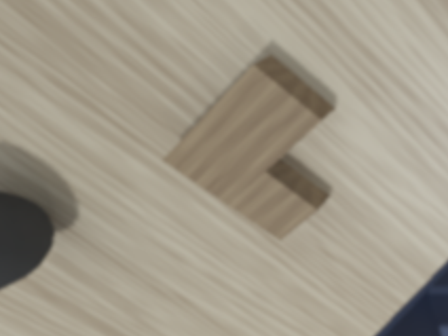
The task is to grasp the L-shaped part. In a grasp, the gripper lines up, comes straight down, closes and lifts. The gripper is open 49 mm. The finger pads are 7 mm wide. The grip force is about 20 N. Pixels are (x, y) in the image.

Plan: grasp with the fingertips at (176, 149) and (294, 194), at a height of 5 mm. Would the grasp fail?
Yes.
